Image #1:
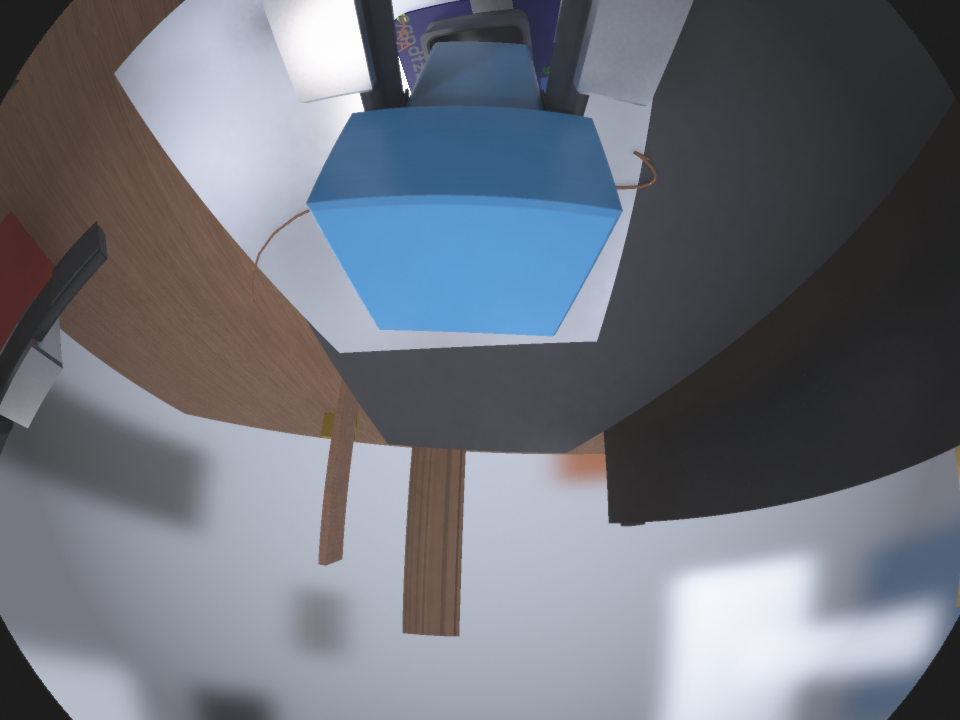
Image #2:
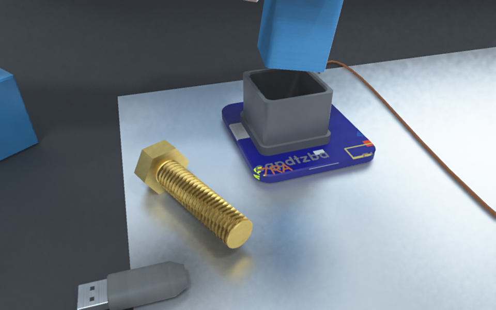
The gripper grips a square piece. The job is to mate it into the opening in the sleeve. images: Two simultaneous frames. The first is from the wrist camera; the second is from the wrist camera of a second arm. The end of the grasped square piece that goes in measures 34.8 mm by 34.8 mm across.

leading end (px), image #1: [480, 80]
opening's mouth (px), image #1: [481, 69]
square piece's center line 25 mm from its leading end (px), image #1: [477, 109]
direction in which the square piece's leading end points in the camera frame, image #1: [0.04, -0.95, 0.32]
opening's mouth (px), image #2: [286, 81]
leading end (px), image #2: [289, 57]
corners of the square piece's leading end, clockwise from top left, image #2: [256, 44], [310, 49], [325, 72], [265, 67]
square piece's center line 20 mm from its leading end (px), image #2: [296, 24]
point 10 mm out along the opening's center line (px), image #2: [287, 66]
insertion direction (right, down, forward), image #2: [0.00, 0.81, 0.59]
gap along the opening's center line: 15 mm
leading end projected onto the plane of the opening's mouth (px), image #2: [288, 81]
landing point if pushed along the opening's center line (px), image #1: [481, 71]
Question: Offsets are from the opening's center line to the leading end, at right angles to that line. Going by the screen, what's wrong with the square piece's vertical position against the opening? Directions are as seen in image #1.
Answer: It's low
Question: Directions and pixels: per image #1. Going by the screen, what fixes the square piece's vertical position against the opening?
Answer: Bring it higher
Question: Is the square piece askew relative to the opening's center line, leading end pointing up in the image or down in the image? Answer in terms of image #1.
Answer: up
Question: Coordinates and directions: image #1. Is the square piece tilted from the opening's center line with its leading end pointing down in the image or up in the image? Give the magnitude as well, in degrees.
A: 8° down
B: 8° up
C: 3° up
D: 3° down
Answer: B
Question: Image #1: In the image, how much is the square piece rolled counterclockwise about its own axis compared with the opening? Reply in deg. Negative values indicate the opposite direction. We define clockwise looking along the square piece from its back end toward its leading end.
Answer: -11
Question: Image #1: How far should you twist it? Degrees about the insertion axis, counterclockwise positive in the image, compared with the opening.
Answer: +11
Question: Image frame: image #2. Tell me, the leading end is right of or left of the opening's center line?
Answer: right
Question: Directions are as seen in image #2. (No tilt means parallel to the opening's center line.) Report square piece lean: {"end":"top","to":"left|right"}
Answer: {"end":"top","to":"right"}
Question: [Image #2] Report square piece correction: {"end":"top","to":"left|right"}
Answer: {"end":"top","to":"left"}
